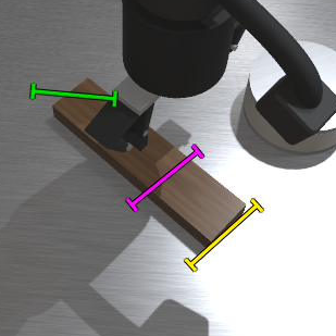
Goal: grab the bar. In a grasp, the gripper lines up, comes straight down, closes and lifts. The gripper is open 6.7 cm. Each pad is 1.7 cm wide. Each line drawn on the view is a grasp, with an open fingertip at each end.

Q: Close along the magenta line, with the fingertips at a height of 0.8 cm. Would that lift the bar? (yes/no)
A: yes
